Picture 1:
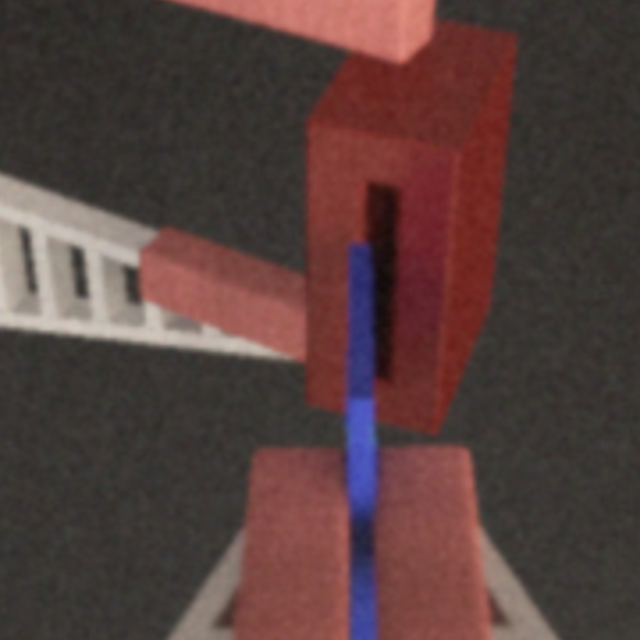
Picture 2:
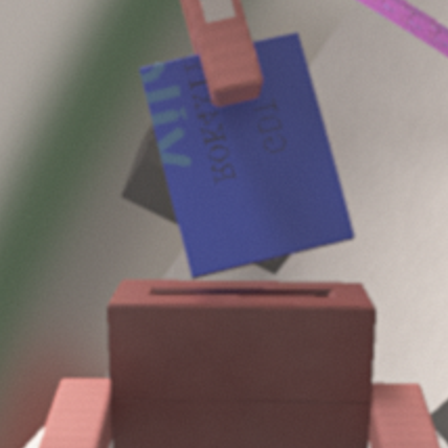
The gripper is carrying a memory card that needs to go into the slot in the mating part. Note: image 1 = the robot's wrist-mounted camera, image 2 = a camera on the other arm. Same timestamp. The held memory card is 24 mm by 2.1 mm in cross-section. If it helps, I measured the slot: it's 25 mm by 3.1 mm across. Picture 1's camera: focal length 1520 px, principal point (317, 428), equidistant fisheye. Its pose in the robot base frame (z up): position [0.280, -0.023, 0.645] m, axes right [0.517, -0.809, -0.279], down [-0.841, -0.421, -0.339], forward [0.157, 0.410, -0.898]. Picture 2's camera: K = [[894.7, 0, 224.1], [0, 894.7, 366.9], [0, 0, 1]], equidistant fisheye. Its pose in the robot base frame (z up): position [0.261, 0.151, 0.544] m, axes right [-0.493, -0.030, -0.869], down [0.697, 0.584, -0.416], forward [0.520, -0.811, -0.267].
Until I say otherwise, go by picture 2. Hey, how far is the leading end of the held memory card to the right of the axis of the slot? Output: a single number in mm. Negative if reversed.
4.5
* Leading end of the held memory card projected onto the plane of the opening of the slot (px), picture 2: (273, 292)
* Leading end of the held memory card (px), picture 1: (360, 354)
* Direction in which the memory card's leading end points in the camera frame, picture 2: [0.25, 0.97, 0.01]
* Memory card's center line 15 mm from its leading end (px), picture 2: (247, 158)
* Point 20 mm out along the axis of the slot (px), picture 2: (243, 152)
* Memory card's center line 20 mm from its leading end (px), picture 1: (361, 455)
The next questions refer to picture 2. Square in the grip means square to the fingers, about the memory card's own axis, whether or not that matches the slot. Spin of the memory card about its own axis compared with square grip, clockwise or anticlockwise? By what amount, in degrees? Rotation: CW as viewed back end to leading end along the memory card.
0.0 degrees
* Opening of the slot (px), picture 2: (242, 291)
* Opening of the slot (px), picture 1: (375, 290)
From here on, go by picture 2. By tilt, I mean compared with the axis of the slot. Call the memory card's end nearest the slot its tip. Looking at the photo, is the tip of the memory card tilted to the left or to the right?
To the right.
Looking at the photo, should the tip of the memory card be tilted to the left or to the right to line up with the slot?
To the left.
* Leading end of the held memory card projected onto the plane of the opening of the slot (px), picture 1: (374, 324)
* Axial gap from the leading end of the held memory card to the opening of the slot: 4.9 mm
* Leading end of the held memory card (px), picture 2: (273, 258)
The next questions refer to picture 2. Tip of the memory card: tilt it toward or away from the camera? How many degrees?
Away, 17.4°
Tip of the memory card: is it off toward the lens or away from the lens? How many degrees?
Toward the lens, 17.4°
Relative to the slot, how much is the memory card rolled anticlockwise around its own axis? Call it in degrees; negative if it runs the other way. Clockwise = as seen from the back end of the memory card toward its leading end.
4.3
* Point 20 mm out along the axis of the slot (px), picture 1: (309, 421)
